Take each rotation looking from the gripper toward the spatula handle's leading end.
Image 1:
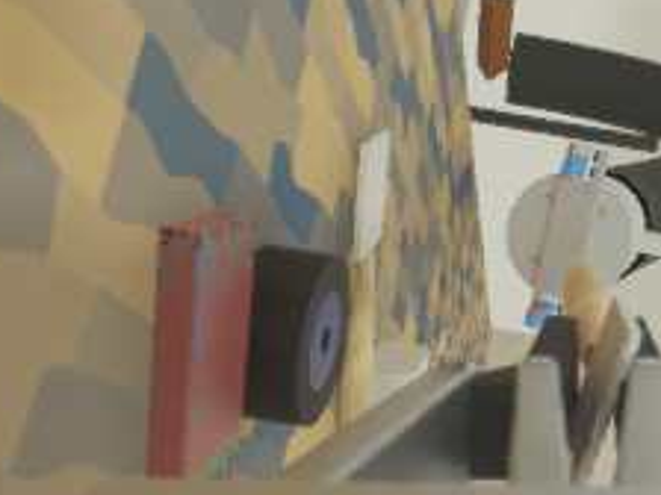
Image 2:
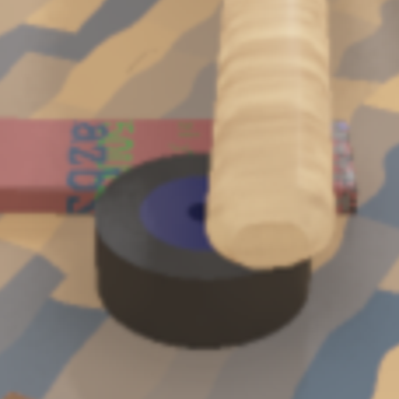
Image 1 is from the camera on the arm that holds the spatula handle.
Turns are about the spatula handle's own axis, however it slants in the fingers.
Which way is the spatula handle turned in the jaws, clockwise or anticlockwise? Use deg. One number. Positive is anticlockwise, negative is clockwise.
-19
